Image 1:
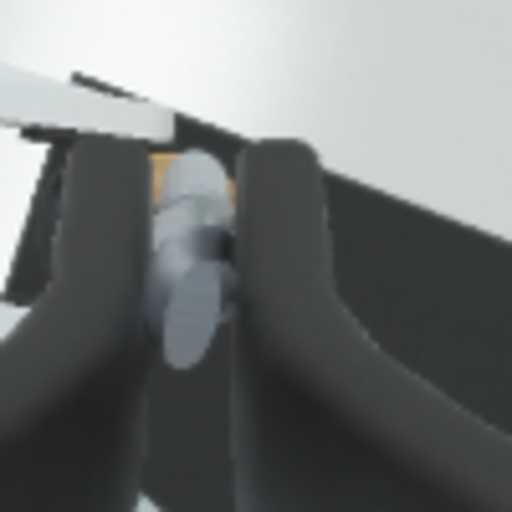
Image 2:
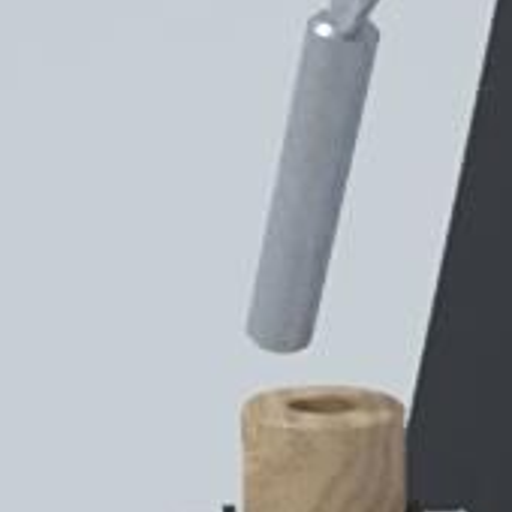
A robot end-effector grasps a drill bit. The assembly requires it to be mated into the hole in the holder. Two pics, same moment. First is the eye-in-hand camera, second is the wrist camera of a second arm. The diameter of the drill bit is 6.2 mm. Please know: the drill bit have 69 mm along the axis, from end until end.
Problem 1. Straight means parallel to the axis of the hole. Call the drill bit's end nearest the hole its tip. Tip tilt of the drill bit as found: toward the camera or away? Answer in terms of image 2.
As found, the tip is tilted 17° away from the camera.
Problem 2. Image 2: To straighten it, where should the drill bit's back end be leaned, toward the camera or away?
It should be leaned away from the camera.
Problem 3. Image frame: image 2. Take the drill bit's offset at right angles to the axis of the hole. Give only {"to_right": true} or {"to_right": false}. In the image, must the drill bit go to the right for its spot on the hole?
{"to_right": true}
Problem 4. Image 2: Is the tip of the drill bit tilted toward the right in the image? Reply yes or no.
no
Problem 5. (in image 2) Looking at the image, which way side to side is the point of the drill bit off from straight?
Left
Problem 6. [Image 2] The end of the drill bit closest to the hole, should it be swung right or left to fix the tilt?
It should be swung right.
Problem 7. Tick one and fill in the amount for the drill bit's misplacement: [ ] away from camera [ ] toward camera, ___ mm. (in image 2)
Toward camera, 1 mm
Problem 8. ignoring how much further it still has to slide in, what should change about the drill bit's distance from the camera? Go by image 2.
make it farther
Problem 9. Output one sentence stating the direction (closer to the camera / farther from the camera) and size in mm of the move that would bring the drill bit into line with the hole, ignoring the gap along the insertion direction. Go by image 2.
Move it 1 mm farther from the camera.
